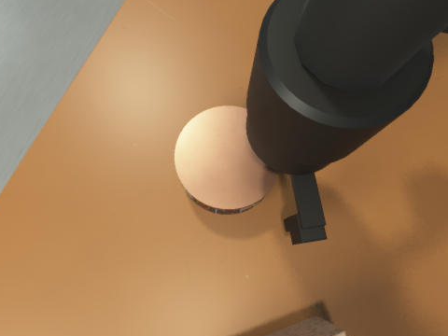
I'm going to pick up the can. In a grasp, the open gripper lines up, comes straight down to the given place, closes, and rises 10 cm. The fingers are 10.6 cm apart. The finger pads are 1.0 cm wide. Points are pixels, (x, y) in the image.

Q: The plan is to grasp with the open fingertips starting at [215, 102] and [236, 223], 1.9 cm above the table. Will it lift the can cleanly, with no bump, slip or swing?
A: Yes.
